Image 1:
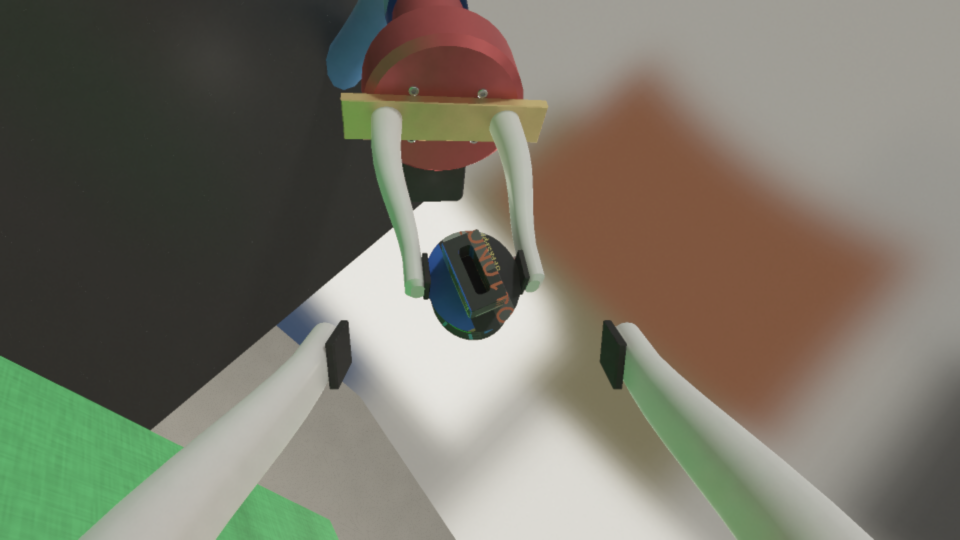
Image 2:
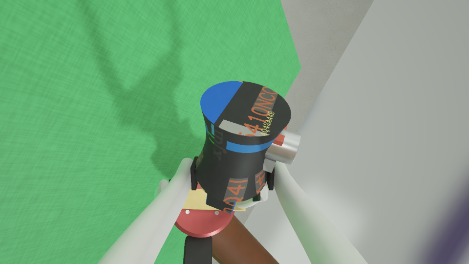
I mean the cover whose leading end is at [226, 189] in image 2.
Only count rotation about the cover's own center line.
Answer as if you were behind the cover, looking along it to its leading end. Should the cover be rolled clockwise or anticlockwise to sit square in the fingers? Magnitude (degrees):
anticlockwise, 18°
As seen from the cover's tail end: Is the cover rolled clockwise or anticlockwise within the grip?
clockwise
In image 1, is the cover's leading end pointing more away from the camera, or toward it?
toward
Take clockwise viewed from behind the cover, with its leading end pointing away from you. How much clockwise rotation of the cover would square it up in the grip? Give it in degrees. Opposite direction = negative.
-18
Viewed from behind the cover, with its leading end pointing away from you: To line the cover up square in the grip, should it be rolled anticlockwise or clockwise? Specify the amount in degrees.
anticlockwise, 18°
